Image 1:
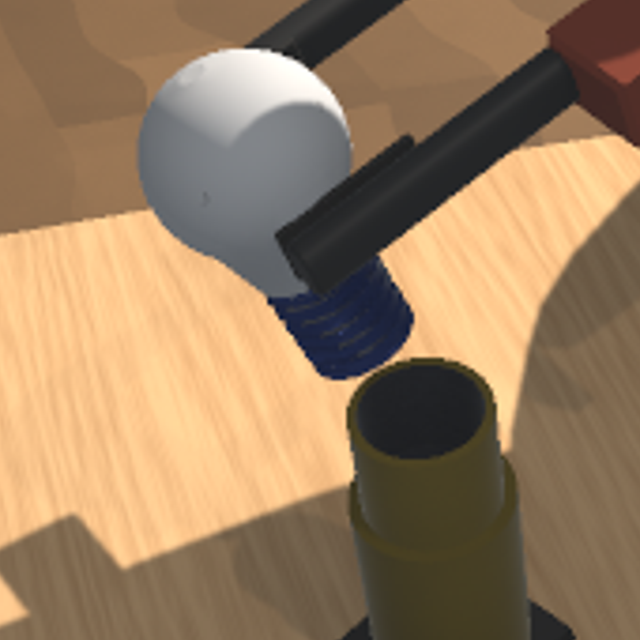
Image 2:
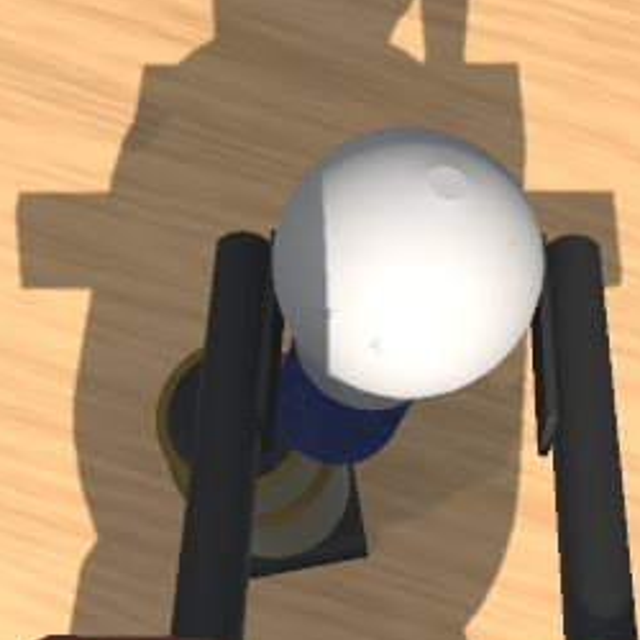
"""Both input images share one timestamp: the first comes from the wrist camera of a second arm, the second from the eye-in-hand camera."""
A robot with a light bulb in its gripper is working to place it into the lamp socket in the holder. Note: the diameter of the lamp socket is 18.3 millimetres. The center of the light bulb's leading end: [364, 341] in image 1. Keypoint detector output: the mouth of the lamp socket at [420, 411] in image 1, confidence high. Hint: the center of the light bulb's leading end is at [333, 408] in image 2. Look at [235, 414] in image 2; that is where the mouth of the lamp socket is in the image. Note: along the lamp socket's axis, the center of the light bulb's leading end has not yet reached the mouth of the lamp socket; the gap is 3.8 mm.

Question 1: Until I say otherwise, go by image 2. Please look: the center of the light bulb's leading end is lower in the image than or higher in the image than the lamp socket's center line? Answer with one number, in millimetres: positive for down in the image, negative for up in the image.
0.1
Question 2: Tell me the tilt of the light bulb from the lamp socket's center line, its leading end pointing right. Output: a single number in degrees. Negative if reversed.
-16
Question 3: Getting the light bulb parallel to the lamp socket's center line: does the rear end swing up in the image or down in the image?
down
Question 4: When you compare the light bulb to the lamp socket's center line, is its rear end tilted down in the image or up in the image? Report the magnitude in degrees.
13 degrees up
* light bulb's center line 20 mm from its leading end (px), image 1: [298, 238]
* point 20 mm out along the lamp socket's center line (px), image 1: [405, 308]
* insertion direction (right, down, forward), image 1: [0.15, 0.67, 0.73]
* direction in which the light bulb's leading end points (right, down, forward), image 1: [0.48, 0.67, 0.57]
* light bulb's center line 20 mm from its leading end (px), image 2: [372, 332]
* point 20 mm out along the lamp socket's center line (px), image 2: [211, 375]
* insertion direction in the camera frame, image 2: [0.01, 0.36, 0.93]
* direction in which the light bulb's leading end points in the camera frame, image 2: [-0.27, 0.54, 0.80]
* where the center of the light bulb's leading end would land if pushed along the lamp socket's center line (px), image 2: [335, 414]
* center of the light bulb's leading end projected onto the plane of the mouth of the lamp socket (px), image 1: [367, 359]
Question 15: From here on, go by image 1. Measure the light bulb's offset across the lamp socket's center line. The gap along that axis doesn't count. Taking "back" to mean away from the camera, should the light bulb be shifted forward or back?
forward
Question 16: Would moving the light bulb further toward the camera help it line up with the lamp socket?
Yes
